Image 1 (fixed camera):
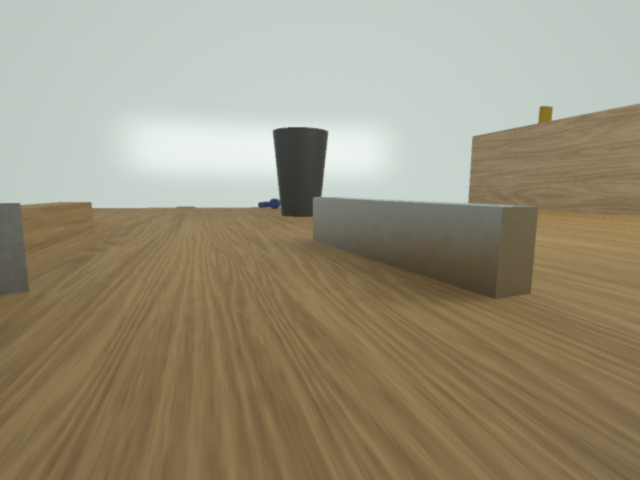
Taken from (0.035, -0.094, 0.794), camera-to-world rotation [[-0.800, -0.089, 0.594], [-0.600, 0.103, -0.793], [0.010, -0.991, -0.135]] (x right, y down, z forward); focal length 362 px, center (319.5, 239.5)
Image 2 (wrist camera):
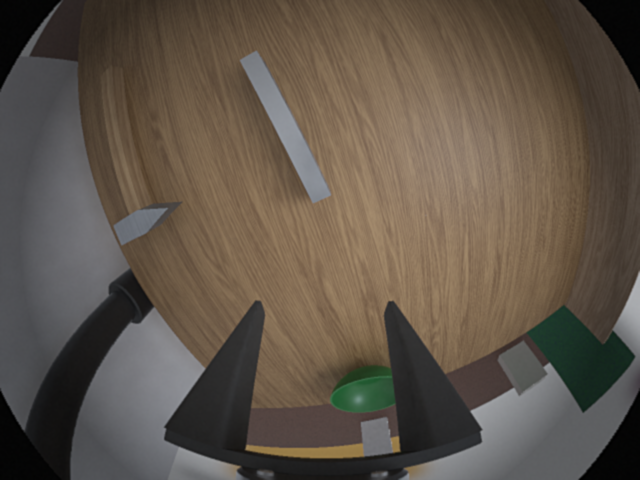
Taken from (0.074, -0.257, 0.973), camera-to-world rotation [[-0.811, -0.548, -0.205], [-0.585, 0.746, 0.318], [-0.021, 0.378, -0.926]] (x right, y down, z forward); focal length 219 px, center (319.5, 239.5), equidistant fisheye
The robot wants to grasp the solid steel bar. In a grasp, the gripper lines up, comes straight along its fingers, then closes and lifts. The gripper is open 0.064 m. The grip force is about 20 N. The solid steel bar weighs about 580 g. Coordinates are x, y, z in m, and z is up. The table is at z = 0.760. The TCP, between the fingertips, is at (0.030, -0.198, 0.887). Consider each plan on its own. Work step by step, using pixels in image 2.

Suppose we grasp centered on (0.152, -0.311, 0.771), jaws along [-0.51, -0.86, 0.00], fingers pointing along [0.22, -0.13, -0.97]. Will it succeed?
Open fingertips: (258, 80) and (321, 52)
Their height above the table: 0.011 m
Way in: a finger hits the solid steel bar at (255, 84).
Answer: No.

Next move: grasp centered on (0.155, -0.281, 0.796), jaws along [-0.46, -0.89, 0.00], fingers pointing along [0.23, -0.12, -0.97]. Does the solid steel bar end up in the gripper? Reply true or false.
Open fingertips: (228, 100) and (295, 61)
Their height above the table: 0.036 m
Way in: clear.
Between the pads: nothing. They close 0.005 m short of it.
Answer: false

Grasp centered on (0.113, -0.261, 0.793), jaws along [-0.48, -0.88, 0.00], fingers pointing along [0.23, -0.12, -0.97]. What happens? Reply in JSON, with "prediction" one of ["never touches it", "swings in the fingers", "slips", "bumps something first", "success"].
Open fingertips: (254, 142) and (324, 106)
Their height above the table: 0.033 m
Way in: clear.
Between the pads: nothing. They close 0.001 m short of it.
Answer: {"prediction": "never touches it"}
